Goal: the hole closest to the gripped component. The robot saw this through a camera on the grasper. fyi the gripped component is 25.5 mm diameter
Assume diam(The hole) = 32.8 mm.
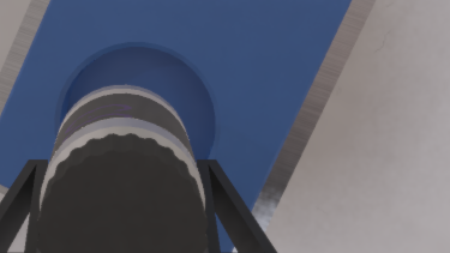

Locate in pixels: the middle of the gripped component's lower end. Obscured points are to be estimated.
(122, 147)
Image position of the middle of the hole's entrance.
(136, 125)
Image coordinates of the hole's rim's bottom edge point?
(136, 202)
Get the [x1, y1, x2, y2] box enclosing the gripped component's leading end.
[67, 93, 177, 201]
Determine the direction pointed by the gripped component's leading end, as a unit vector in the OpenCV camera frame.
[0.00, -0.16, 0.99]
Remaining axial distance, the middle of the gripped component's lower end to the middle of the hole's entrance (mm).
Can't tell exactly when looking along the axis: roughly 10 to 33 mm. A look from the side would settle it.
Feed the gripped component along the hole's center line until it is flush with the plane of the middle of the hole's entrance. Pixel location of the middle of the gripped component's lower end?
(130, 136)
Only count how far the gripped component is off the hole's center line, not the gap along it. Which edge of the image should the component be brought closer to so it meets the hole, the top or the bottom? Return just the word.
top
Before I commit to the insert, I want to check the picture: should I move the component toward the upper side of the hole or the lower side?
Move it toward the upper side in the picture.
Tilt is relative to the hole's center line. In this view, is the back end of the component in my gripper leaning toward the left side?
No
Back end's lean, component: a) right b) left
a
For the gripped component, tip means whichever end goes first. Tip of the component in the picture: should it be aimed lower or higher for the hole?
lower
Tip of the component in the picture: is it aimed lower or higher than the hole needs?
higher
